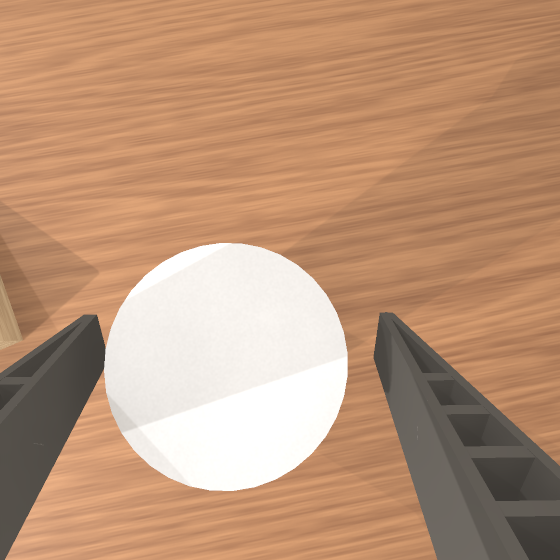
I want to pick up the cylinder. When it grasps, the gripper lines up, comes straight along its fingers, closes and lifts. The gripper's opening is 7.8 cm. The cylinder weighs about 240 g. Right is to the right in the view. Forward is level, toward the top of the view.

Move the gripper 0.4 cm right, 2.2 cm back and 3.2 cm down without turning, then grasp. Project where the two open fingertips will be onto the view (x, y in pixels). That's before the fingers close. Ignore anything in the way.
(151, 396) and (367, 394)

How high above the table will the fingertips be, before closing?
5.6 cm

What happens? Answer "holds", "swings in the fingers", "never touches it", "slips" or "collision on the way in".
holds

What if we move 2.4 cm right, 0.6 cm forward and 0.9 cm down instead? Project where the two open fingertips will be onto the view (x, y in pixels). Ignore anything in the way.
(194, 319) and (444, 317)

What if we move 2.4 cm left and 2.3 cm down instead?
(61, 336) and (288, 334)
